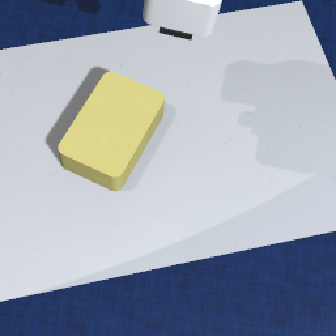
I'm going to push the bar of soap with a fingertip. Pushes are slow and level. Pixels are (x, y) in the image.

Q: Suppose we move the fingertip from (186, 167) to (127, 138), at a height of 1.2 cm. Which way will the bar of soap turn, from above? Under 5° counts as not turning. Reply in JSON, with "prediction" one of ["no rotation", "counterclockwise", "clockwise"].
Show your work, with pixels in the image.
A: In the image, it goes mostly left.
The center of mass is at (112, 130).
The push's line passes through the center of mass.
Pushing left, through the center of mass, slides it with almost no turn.
Answer: {"prediction": "no rotation"}
